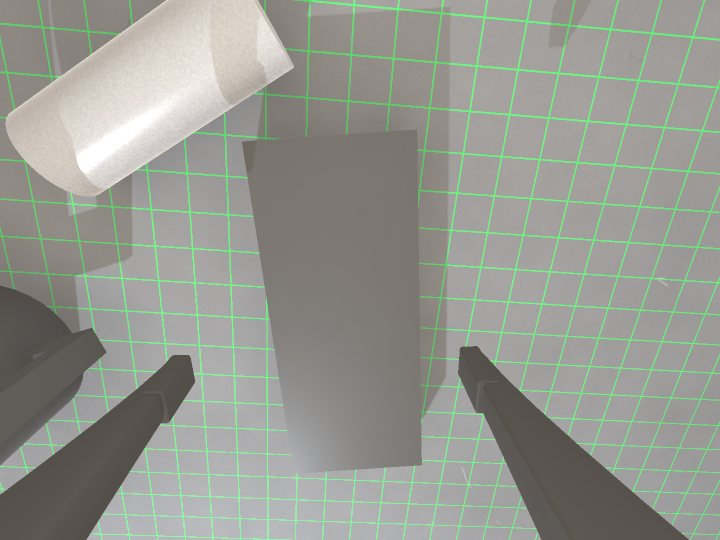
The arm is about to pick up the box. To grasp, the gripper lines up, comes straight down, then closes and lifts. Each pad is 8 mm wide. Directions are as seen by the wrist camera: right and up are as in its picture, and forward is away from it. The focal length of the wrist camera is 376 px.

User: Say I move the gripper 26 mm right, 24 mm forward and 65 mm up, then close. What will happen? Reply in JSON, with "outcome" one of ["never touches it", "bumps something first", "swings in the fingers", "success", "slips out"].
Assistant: {"outcome": "bumps something first"}

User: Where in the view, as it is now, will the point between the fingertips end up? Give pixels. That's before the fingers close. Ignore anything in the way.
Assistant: (399, 182)

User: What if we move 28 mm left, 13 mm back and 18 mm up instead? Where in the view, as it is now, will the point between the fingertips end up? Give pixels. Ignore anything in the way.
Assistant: (226, 314)

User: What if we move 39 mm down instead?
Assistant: (326, 485)

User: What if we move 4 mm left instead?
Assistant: (314, 364)

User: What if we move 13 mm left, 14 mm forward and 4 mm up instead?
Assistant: (294, 342)

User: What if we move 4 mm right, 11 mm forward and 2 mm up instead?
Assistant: (341, 351)

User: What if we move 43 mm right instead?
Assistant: (457, 363)

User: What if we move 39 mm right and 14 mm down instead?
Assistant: (445, 408)
